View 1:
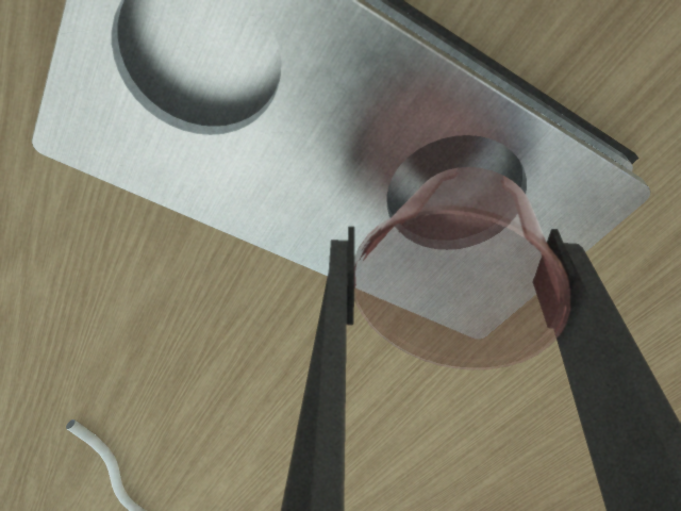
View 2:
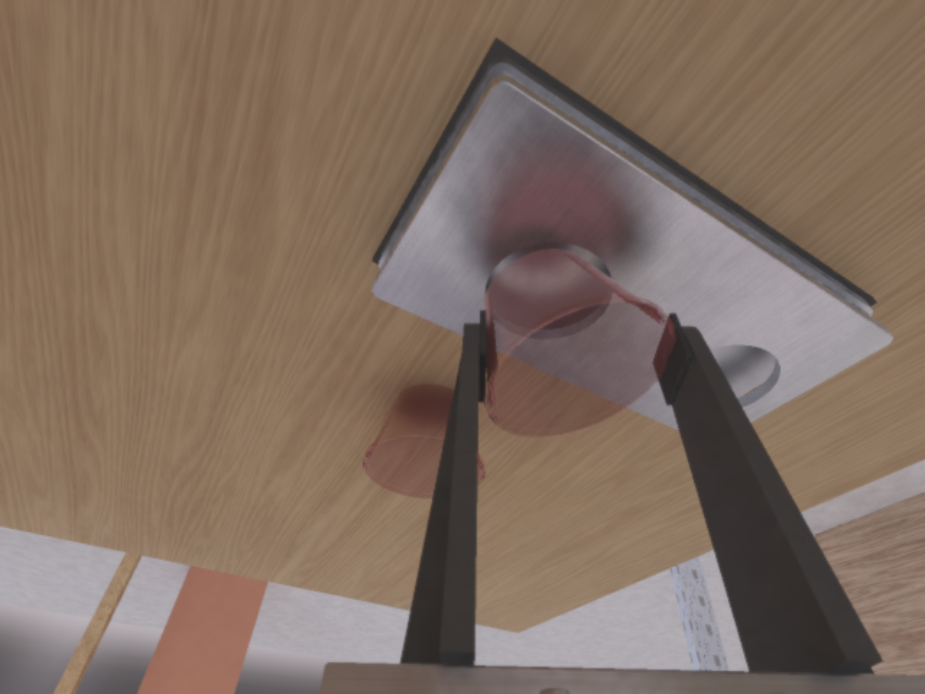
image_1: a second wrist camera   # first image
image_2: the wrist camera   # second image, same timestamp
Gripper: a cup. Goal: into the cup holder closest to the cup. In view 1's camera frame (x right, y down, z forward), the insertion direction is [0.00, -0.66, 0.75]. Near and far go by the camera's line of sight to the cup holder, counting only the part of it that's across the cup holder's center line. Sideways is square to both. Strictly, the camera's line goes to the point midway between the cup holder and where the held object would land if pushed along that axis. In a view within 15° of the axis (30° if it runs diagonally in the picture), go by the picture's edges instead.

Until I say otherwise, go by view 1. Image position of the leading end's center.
(470, 219)
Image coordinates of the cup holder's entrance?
(455, 197)
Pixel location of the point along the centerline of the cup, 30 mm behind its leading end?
(457, 281)
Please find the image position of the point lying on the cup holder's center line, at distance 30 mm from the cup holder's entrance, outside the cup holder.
(472, 258)
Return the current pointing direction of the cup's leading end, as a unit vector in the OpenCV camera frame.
[0.29, -0.63, 0.72]
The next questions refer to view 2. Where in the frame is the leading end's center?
(537, 296)
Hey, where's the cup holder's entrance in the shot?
(548, 295)
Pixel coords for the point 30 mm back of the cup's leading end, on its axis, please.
(572, 359)
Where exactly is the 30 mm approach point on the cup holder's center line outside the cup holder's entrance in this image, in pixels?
(554, 357)
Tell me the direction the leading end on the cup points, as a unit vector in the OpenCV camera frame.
[-0.26, -0.69, 0.68]
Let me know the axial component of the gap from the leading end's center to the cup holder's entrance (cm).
0.58 cm
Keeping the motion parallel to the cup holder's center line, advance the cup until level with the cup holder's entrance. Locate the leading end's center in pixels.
(537, 285)
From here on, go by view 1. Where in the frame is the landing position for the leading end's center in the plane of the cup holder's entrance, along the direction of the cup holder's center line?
(467, 208)
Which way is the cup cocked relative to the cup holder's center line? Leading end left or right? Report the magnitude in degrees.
Right, 16°
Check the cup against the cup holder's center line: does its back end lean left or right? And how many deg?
Left, 16°
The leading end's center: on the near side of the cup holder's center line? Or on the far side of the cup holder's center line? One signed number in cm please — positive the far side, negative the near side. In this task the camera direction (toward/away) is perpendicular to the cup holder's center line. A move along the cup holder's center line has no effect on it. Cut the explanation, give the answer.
0.57
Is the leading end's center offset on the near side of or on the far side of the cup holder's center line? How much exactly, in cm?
Far side, 0.57 cm
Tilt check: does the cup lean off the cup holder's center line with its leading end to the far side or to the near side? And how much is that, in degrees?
Far side, 6°
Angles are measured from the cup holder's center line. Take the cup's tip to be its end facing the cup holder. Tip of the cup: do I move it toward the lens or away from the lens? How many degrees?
Toward the lens, 6°
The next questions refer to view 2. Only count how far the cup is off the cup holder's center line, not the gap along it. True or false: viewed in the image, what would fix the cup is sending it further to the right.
True
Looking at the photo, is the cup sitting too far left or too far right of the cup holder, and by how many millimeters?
Too far left, 3.5 mm
